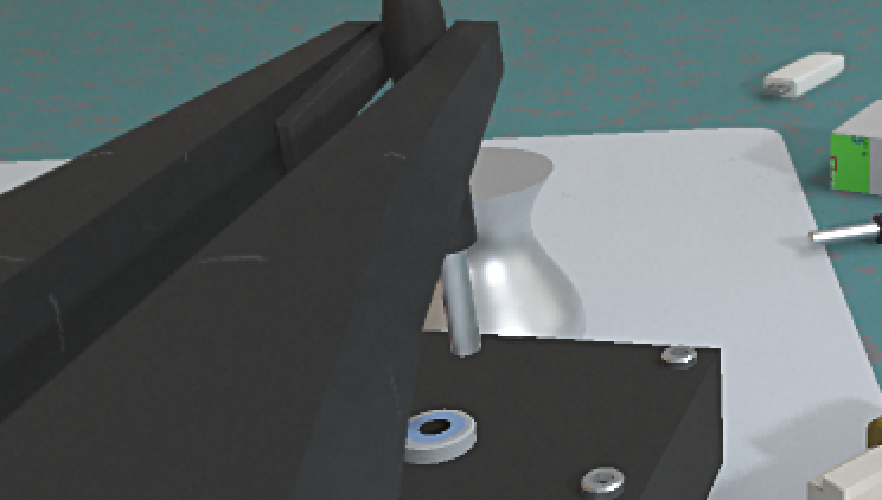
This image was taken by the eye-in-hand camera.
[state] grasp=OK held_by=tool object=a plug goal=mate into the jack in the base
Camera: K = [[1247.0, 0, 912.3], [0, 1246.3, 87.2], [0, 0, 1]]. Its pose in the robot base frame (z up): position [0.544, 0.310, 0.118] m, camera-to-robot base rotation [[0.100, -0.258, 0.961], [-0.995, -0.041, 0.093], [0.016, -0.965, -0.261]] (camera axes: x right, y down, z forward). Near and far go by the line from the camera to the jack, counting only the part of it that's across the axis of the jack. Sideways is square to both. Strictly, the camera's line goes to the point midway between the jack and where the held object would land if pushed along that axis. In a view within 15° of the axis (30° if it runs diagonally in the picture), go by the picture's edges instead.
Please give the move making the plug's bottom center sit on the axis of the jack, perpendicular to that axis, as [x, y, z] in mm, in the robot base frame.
[-1.2, 5.1, 0.0]
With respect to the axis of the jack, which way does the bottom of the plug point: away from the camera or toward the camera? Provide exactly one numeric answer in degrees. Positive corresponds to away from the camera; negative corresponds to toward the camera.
8.1
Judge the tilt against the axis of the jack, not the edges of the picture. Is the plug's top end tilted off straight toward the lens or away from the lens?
Toward the lens, 8.1 degrees.
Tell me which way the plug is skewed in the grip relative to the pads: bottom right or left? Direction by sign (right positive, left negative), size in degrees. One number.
0.0
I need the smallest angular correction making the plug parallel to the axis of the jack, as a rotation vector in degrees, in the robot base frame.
[-1, 9, 0]
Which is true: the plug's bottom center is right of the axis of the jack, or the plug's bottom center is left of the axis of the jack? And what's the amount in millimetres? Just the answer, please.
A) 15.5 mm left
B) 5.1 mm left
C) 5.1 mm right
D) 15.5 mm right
C
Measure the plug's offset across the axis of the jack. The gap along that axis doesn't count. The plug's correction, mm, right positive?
-5.1 mm
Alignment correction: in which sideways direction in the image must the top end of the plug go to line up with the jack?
Right
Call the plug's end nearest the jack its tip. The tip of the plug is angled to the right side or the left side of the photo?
It is angled to the right side.
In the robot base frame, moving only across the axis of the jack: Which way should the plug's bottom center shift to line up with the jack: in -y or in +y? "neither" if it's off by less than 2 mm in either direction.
+y
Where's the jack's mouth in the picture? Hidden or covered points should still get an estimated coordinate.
(434, 427)
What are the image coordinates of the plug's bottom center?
(466, 351)
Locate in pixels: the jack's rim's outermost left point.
(418, 429)
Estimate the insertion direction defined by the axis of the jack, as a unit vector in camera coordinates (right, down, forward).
[-0.02, 0.97, 0.26]
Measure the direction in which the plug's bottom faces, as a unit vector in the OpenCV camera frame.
[-0.01, 0.91, 0.41]
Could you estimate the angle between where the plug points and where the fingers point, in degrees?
90.0°
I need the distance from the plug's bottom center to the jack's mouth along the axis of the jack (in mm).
11.7 mm
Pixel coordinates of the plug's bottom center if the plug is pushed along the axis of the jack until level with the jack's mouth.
(473, 425)
